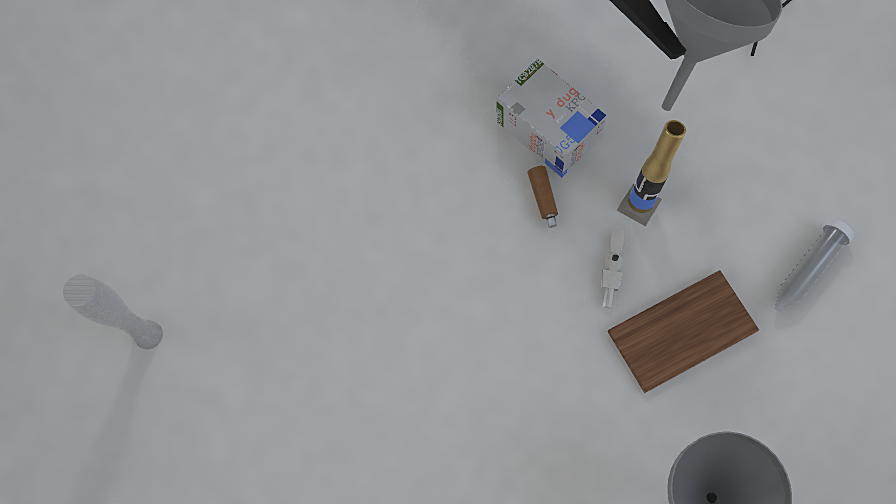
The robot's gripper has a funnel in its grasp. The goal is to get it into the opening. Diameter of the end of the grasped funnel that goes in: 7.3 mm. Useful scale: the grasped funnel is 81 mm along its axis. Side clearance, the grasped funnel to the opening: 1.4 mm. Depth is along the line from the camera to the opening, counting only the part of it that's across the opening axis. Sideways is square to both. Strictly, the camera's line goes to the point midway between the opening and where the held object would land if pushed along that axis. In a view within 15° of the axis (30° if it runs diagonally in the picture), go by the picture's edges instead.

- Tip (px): (666, 107)
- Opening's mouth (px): (675, 128)
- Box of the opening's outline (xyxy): [666, 121, 684, 135]
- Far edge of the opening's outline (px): (678, 122)
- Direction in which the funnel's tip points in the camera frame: [-0.20, 0.62, 0.76]
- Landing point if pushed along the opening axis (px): (664, 111)
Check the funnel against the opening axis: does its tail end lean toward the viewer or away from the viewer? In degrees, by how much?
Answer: 11° away
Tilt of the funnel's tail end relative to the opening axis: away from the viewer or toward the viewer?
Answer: Away
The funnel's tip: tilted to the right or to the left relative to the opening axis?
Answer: Left
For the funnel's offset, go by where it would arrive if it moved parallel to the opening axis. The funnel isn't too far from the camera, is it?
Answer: Yes, it is.
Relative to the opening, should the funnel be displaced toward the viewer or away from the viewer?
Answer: Toward the viewer
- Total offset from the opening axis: 13.1 mm
